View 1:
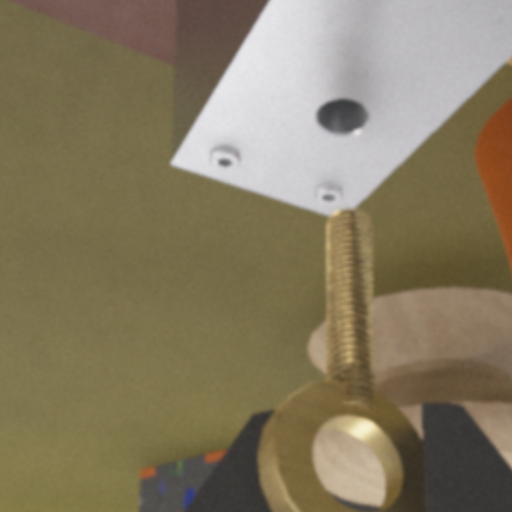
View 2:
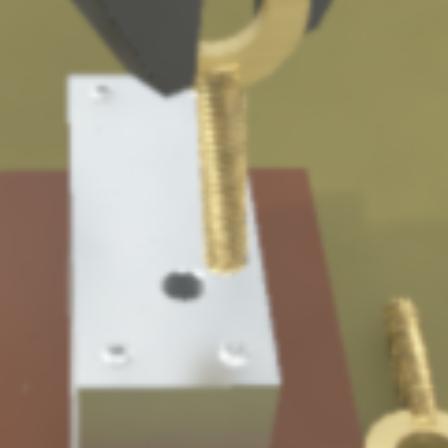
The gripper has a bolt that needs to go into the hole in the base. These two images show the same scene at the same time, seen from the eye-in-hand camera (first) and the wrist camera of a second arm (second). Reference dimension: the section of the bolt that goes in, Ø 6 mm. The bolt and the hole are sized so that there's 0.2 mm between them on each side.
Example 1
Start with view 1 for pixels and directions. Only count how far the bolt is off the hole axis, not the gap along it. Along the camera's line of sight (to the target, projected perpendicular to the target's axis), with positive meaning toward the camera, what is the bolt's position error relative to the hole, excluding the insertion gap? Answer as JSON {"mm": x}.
{"mm": -8.1}
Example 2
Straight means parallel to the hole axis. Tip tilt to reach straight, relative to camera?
10° toward the camera.
